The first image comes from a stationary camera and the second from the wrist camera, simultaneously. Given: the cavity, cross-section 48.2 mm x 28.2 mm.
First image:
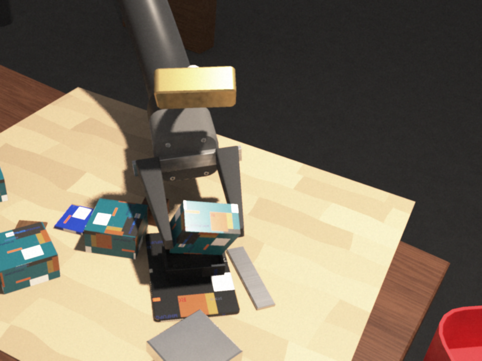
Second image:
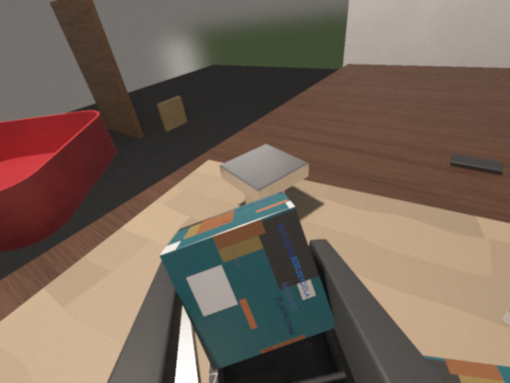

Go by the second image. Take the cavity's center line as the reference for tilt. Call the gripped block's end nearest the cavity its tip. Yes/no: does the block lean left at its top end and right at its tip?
yes
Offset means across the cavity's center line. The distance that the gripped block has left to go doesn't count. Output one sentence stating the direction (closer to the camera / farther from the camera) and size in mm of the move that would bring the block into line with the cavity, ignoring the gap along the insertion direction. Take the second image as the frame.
Move it 1 mm closer to the camera.
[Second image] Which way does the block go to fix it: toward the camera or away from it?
Toward the camera, 1 mm.
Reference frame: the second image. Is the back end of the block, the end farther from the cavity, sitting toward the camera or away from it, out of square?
Away from it
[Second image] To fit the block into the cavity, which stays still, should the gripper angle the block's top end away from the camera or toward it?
Angle the top end 25 degrees toward the camera.
